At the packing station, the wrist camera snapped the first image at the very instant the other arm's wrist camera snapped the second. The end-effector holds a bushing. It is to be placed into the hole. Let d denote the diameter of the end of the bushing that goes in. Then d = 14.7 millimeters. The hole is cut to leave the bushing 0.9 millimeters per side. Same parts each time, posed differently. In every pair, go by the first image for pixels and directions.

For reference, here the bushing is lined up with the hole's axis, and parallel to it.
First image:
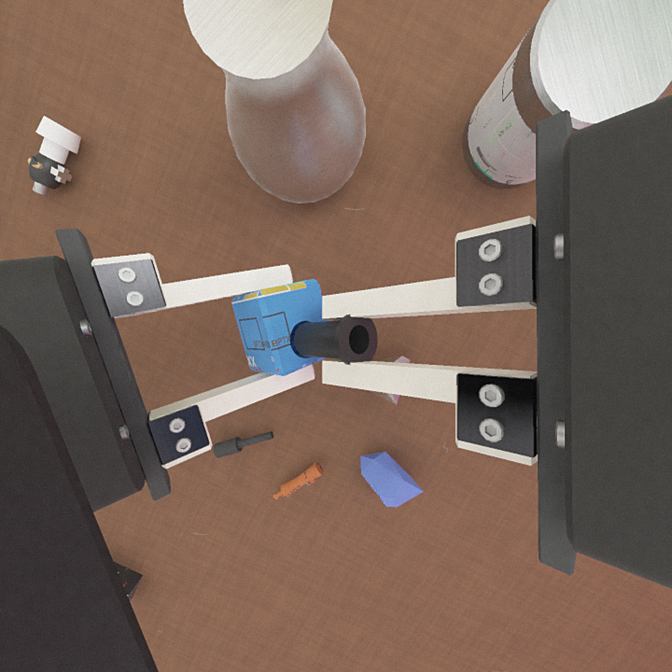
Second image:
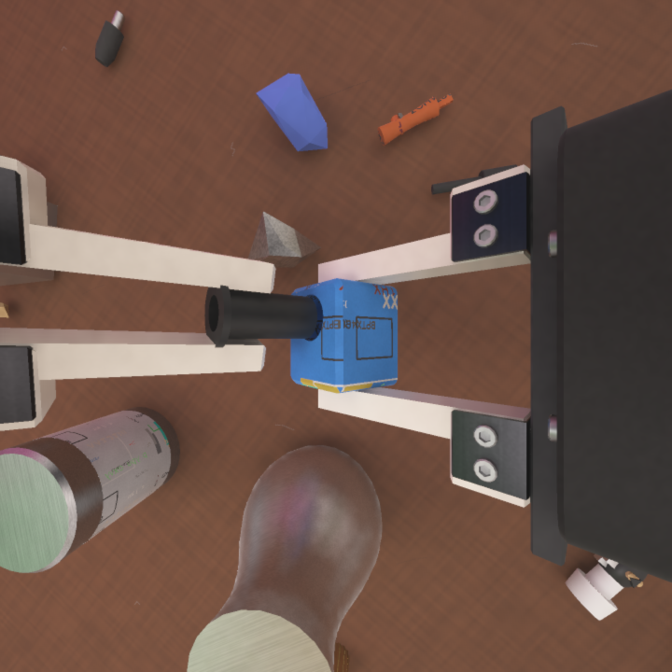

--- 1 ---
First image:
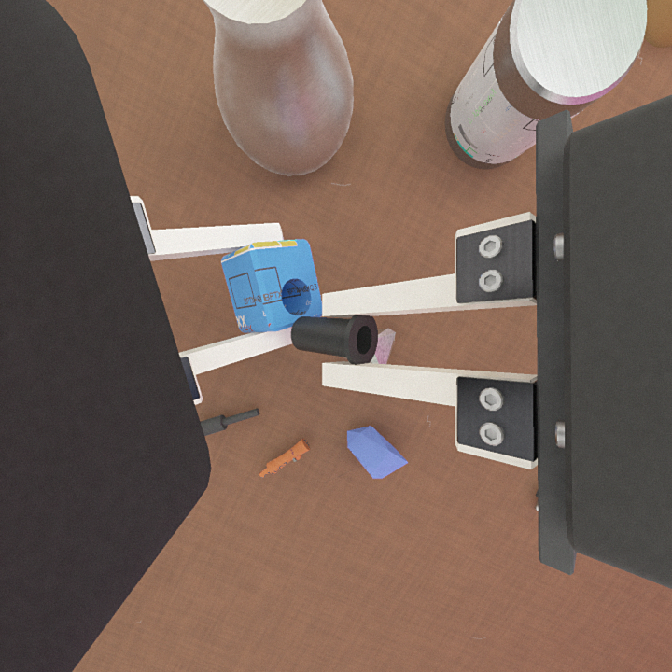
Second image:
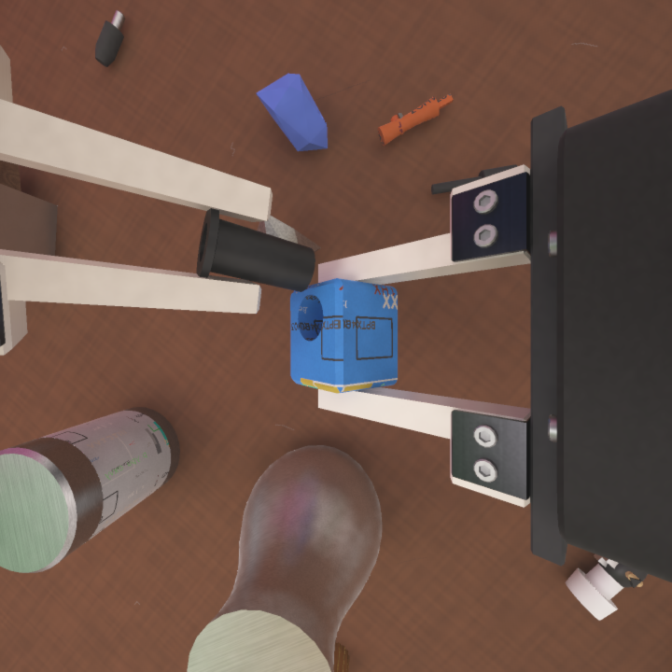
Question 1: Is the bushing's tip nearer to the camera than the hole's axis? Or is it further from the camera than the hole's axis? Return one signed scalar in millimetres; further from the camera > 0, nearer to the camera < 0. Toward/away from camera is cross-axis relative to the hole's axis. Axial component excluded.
-2.8
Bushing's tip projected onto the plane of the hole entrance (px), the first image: (295, 333)

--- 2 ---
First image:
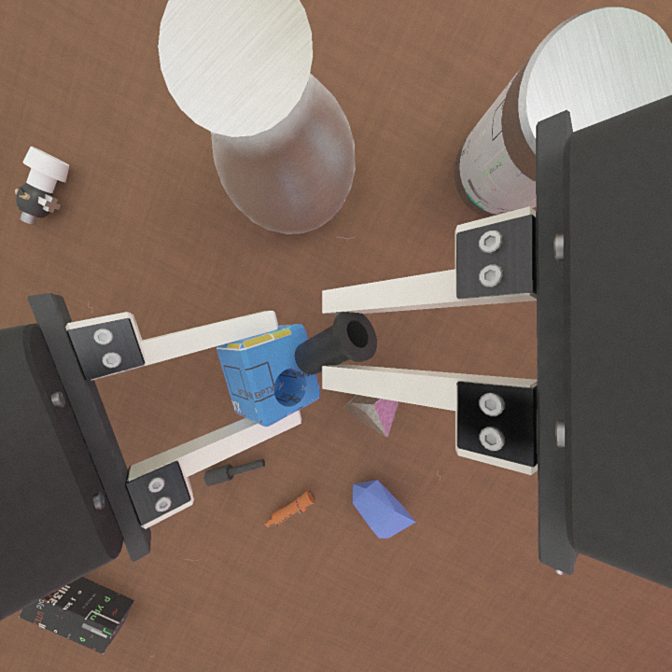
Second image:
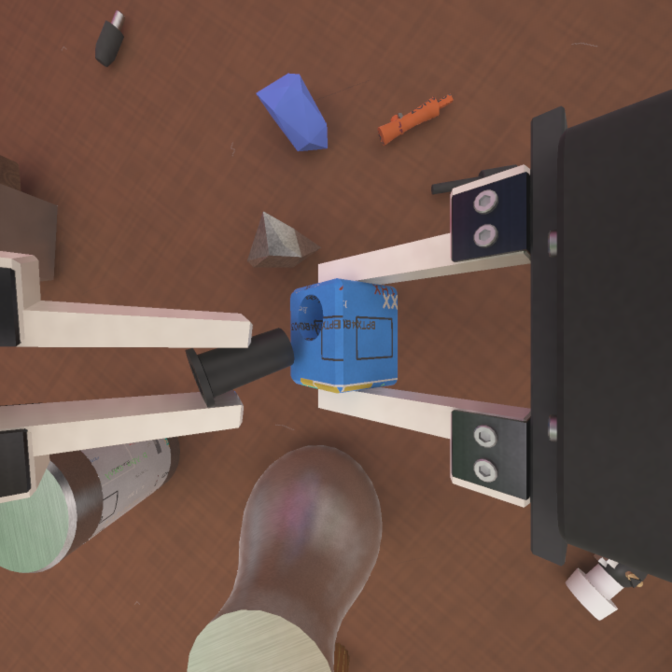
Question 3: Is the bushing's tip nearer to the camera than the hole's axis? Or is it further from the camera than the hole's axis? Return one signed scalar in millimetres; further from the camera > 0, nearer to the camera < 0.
3.2
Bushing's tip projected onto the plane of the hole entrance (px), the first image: (302, 357)

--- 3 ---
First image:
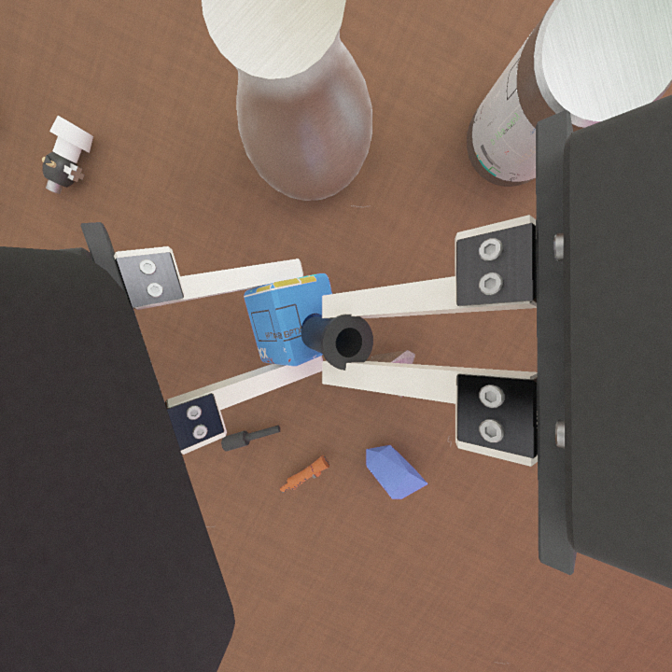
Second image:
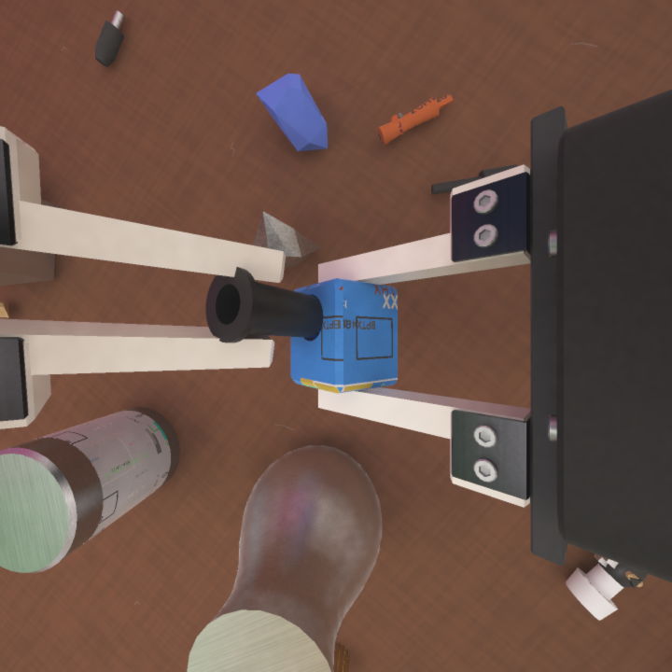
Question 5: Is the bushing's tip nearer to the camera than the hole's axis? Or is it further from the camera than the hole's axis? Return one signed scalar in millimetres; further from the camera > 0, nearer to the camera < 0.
-1.6
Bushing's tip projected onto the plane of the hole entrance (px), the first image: (313, 333)
